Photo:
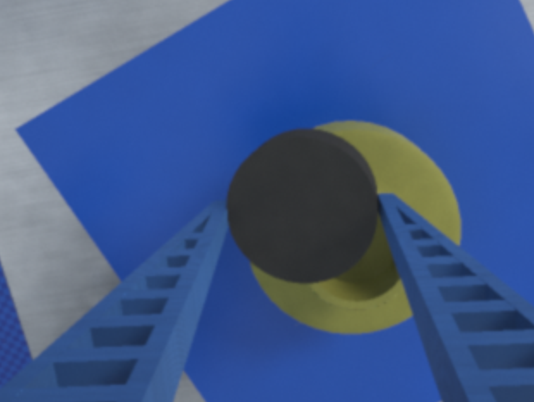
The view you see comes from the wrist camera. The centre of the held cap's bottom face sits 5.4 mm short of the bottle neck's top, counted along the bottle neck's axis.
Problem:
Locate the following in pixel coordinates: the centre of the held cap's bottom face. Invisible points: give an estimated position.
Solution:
[307, 197]
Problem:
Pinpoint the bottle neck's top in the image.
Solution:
[358, 256]
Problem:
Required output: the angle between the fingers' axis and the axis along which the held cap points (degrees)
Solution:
9°
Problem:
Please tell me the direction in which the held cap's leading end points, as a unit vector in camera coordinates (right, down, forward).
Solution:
[0.13, -0.23, 0.96]
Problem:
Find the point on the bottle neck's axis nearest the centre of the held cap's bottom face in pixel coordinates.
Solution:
[360, 263]
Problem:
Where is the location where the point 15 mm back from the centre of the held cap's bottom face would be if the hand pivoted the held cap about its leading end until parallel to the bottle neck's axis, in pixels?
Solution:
[308, 212]
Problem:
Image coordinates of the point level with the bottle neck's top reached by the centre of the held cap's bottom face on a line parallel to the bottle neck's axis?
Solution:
[307, 192]
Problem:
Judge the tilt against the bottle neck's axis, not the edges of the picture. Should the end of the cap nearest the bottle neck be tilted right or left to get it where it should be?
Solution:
left
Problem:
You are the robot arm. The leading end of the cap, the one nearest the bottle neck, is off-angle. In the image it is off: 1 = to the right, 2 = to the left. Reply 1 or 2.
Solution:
1
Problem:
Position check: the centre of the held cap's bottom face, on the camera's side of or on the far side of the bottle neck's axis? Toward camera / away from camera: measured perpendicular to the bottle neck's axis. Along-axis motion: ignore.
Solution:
camera's side
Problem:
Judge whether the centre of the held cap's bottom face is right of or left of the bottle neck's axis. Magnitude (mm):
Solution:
left, 13.0 mm
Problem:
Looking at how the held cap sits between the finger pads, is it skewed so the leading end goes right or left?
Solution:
right
